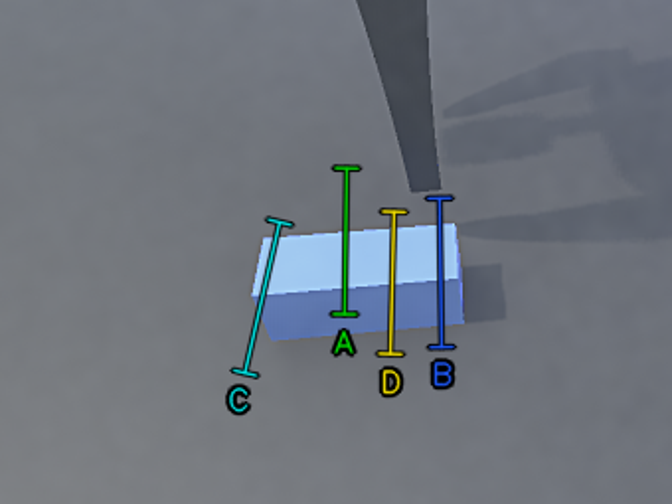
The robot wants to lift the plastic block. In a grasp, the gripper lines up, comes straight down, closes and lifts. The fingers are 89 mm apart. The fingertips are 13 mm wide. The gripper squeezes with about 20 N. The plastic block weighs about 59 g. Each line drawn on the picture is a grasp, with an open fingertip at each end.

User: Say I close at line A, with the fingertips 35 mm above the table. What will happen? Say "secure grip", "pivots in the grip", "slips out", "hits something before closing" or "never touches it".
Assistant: never touches it
